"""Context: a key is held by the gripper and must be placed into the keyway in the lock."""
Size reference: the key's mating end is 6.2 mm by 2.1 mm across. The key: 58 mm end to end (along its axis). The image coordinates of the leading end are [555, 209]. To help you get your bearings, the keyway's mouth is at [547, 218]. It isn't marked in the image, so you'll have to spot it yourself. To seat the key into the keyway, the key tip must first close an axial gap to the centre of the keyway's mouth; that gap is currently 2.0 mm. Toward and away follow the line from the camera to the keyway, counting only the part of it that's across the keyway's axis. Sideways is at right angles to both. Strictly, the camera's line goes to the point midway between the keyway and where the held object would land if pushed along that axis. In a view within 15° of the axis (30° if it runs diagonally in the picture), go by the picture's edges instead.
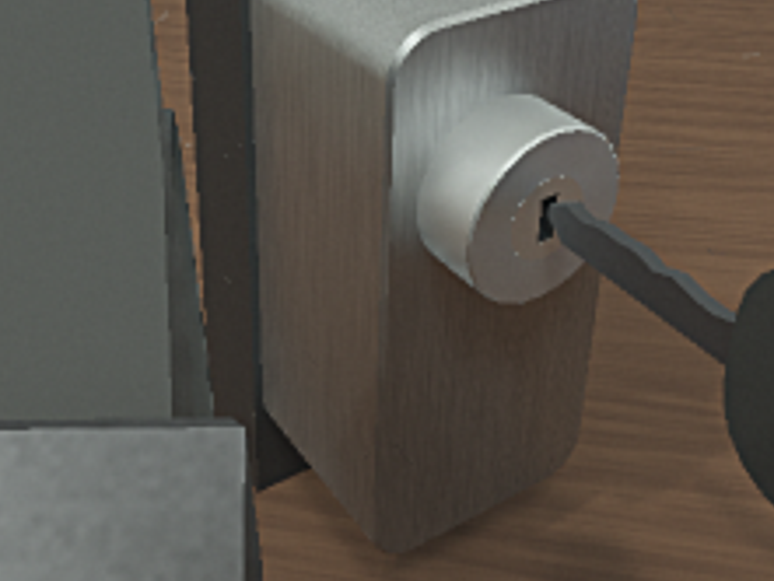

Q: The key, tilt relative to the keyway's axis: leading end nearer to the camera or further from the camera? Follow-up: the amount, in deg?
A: 6° further
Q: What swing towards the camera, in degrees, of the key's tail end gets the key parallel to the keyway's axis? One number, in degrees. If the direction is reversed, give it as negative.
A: -6
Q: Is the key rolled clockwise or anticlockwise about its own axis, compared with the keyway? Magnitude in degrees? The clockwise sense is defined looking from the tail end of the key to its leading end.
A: Unclear from this view: probably between 21° clockwise and 7° anticlockwise. A closer look or another angle would help.
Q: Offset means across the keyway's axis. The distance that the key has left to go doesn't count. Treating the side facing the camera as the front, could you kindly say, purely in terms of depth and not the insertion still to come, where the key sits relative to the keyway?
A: In front of it
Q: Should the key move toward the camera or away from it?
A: away
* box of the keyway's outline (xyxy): [537, 193, 557, 243]
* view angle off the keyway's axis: 55°
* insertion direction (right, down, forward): [-0.49, -0.37, 0.79]
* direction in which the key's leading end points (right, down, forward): [-0.41, -0.35, 0.84]
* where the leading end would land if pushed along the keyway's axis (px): [544, 201]
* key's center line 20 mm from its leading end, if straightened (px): [681, 294]
